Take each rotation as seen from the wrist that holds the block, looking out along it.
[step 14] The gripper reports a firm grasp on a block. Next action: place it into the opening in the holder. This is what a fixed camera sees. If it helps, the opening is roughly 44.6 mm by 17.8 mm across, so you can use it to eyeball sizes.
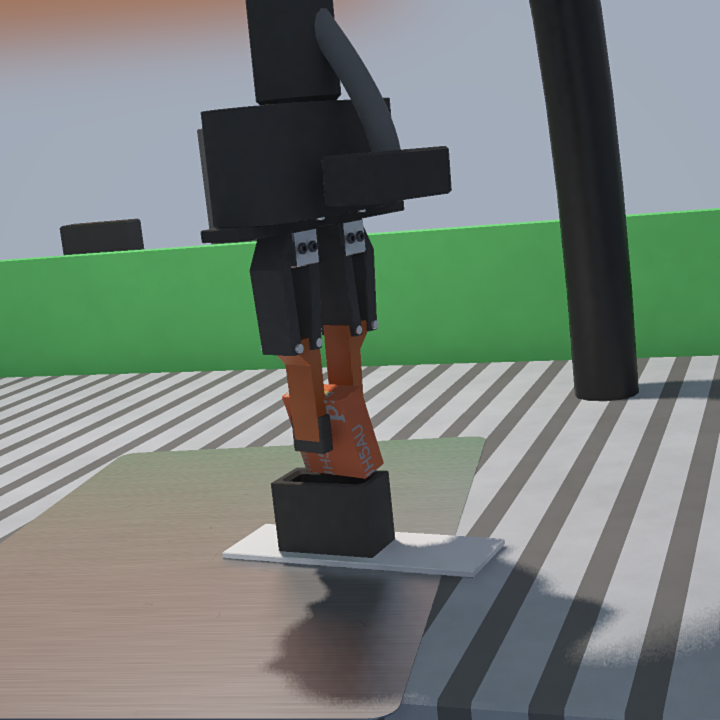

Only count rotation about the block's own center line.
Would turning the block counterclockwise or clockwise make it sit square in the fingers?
counterclockwise

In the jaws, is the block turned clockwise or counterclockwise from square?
clockwise
